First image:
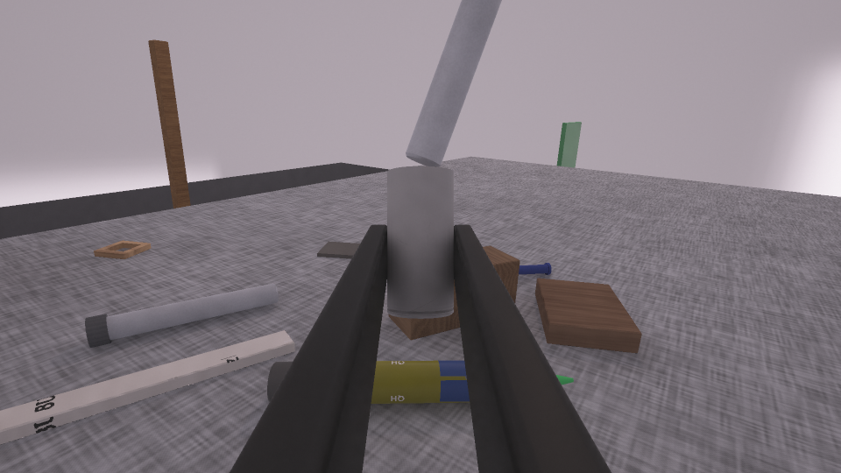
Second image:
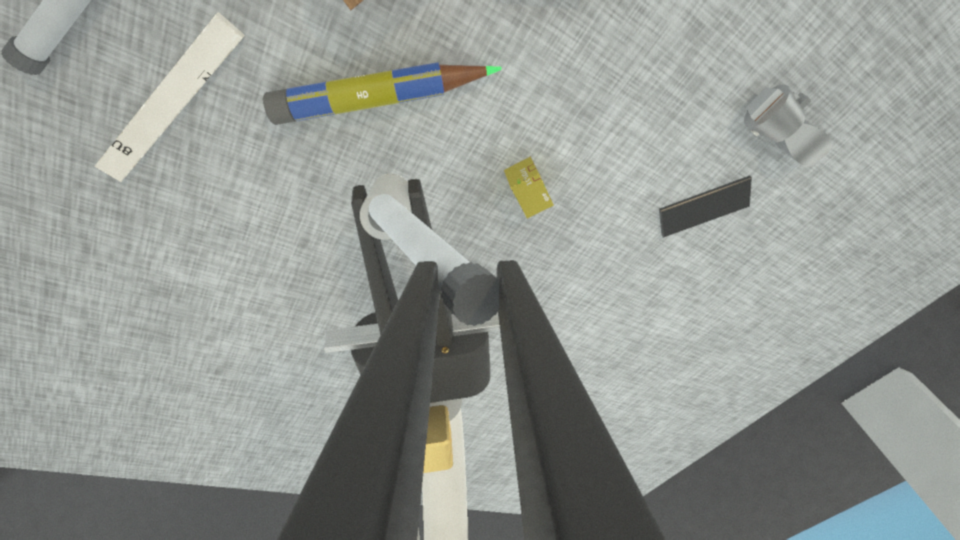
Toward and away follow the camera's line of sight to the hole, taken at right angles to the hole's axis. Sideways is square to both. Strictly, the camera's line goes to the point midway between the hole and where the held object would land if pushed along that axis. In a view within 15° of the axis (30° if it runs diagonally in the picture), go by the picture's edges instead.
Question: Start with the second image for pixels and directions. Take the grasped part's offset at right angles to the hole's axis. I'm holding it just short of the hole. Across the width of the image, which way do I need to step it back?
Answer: To the right.
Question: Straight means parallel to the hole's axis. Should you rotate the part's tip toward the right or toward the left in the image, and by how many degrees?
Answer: Toward the right, 20°
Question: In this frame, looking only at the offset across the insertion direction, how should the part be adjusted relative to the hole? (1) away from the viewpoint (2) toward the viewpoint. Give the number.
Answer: 1
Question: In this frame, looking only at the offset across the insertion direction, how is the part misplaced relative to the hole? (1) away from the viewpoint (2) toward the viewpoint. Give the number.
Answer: 2
